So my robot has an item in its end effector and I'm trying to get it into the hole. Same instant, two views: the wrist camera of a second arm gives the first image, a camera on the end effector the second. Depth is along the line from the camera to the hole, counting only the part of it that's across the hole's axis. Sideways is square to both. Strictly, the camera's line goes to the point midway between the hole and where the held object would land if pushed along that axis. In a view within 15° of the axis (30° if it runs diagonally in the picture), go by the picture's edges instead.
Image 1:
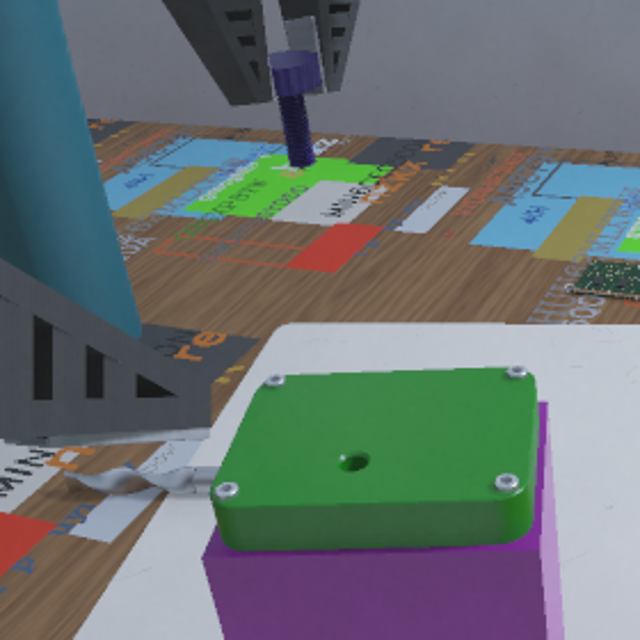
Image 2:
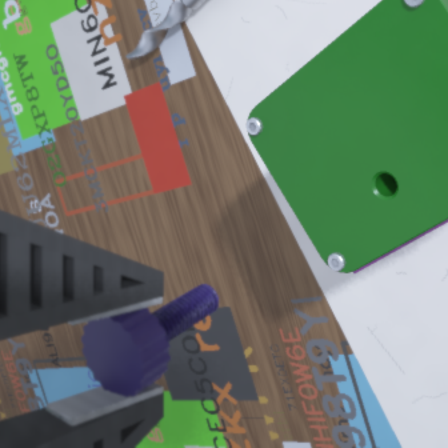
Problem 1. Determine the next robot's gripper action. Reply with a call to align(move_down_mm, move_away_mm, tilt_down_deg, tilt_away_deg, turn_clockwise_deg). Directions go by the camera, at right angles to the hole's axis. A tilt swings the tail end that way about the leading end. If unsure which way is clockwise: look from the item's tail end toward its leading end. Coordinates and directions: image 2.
align(-0.7, 1.1, 0, 0, 0)
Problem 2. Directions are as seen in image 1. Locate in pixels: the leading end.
(302,163)
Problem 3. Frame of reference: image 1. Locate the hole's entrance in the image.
(353,461)
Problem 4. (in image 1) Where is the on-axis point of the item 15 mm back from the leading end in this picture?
(290,97)
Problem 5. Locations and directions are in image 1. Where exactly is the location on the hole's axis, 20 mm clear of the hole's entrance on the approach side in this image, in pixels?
(341,396)
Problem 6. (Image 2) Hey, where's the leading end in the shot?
(207,297)
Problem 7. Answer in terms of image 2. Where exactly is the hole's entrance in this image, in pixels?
(384,185)
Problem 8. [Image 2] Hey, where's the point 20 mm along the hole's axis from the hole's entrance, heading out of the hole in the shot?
(353,204)
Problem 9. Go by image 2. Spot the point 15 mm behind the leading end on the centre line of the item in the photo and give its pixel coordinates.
(149,333)
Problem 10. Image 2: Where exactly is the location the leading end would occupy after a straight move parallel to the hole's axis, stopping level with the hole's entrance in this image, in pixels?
(388,186)
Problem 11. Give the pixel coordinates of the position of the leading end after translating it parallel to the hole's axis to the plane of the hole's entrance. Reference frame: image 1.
(356,462)
